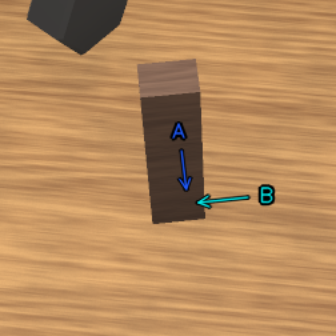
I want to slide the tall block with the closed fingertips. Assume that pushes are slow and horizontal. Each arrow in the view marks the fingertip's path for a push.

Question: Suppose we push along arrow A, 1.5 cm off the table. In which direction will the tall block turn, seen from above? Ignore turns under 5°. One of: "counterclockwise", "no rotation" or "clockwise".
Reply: clockwise
